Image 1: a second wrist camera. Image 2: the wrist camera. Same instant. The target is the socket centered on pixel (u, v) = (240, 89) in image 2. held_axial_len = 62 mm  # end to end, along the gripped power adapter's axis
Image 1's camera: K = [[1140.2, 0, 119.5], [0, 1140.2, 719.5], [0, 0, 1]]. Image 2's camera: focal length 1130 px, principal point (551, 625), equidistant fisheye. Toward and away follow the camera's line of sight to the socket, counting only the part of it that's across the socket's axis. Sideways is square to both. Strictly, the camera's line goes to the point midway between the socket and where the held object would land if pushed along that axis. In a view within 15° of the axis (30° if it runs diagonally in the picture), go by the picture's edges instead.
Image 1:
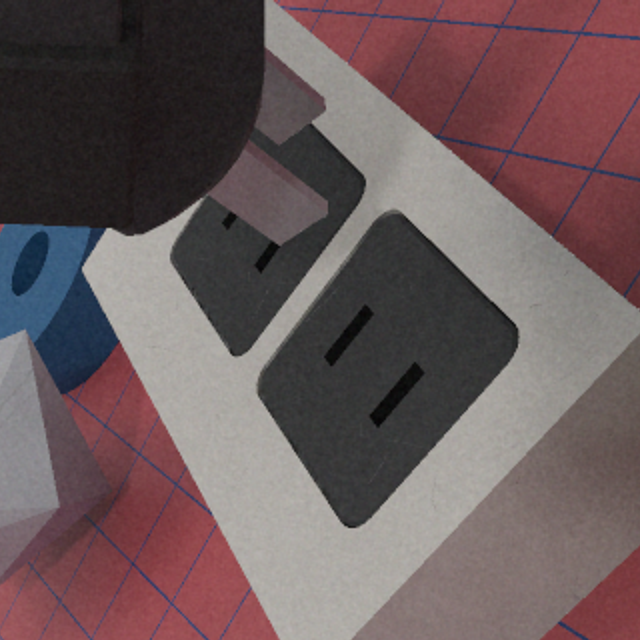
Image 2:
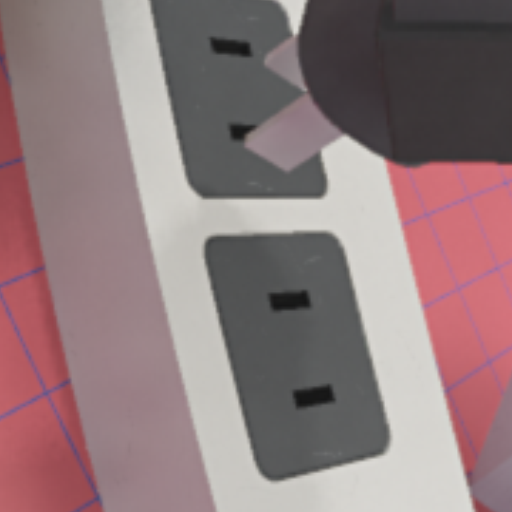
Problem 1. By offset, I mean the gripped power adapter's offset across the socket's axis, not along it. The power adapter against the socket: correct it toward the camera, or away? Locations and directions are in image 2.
away
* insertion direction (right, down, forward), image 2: [-0.81, 0.11, 0.57]
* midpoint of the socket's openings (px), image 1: (371, 364)
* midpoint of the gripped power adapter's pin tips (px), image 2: (274, 113)
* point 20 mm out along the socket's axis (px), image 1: (237, 280)
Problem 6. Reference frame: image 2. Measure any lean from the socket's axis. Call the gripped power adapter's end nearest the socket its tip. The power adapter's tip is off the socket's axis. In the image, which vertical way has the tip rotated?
Down
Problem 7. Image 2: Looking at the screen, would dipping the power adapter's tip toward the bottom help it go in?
No
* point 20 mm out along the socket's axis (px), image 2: (349, 23)
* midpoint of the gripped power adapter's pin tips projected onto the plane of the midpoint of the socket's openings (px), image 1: (394, 240)
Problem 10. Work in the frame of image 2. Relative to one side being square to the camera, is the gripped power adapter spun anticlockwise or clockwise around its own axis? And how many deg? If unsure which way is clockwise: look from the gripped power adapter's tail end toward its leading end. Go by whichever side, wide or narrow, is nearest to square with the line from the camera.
anticlockwise, 31 degrees
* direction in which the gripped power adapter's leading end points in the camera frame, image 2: [-0.78, 0.16, 0.60]
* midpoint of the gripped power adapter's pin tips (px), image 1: (304, 174)
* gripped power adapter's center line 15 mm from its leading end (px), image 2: (364, 52)
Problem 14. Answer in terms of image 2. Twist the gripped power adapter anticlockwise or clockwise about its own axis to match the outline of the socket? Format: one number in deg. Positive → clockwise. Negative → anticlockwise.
-31
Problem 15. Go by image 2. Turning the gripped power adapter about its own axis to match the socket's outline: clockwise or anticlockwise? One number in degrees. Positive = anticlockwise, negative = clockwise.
31
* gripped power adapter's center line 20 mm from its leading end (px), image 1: (163, 62)
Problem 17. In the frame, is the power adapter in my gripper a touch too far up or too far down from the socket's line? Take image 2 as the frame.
down
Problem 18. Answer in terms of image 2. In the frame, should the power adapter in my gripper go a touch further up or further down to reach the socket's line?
up
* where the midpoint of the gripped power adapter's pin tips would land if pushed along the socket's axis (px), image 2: (197, 160)
